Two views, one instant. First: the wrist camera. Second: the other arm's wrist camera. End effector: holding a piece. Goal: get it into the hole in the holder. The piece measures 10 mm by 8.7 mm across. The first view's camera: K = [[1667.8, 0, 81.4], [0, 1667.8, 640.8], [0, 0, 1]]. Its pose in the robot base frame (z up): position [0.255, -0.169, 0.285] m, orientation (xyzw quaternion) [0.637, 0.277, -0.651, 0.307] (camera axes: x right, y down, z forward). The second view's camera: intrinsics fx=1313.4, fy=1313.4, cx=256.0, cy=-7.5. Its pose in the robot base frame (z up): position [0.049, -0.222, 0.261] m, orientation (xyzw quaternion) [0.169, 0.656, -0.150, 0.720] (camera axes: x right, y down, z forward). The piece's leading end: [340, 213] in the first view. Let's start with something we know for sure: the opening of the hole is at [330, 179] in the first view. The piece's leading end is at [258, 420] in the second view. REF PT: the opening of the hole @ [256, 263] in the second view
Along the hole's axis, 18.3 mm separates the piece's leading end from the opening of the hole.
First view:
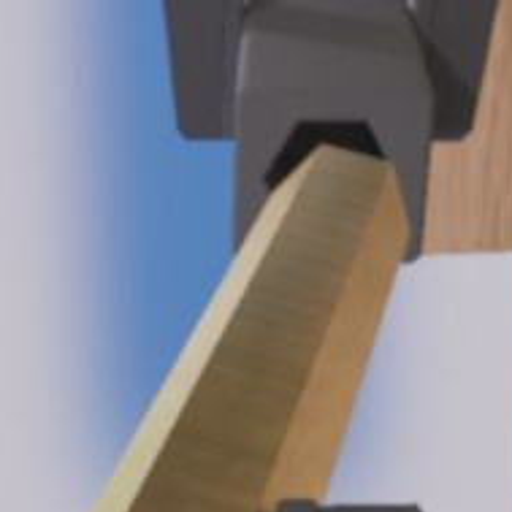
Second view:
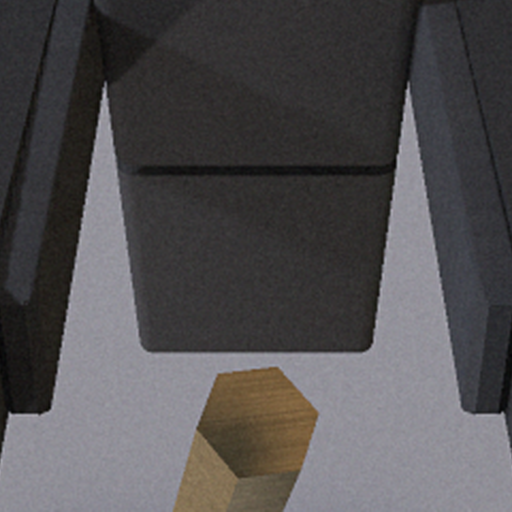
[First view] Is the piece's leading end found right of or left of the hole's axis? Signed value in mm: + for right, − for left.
0.6
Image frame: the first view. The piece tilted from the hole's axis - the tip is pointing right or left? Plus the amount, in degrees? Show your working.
Tip at [340, 213]
30 mm back along its center line: [267, 379]
If it were straight, that would be at [354, 387]
The difference has a component of 85.8 px left
At about 18.39 px/mm, that's 85.8 / 18.39 = 4.7 mm
Its tail end leans asin(4.7 / 30) = 9° that way, so its tip points right
Final answer: right, 9°
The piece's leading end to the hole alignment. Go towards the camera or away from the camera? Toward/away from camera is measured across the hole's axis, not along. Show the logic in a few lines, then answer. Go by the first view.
The first view: tip at [340, 213], hole at [330, 179]
The second view: tip at [258, 420], hole at [256, 263]
Let g be the gap along the axis, d the offset away from the first view's camera, and s the offset to the right in the first view
s ≈ 0.6 mm
In the first view it looks 2.4 mm out along the axis: 0.29 g + 0.96 d - 0.01 s = 2.4
In the second view it looks 12.1 mm out along the axis: 0.52 g - 0.85 d + 0.11 s = 12.1
Solving: g = 18.2 mm, d = -3.0 mm
Final answer: away
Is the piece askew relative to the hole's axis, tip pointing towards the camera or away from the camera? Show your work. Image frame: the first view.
Tip at [340, 213]
30 mm back along its center line: [267, 379]
If it were straight, that would be at [354, 387]
The difference has a component of 14.0 px towards the camera
At about 16.86 px/mm, that's 14.0 / 16.86 = 0.8 mm
Its tail end leans asin(0.8 / 30) = 2° that way, so its tip points away from the camera
Final answer: away
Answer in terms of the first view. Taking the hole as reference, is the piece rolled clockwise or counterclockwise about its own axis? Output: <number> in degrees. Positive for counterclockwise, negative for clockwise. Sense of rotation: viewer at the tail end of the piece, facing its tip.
-12
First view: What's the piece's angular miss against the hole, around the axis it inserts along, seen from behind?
12 degrees clockwise
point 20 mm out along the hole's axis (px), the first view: [336, 265]
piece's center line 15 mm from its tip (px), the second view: [231, 497]
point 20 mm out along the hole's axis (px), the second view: [256, 393]
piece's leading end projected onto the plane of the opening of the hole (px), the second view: [258, 302]
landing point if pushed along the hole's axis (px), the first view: [334, 140]
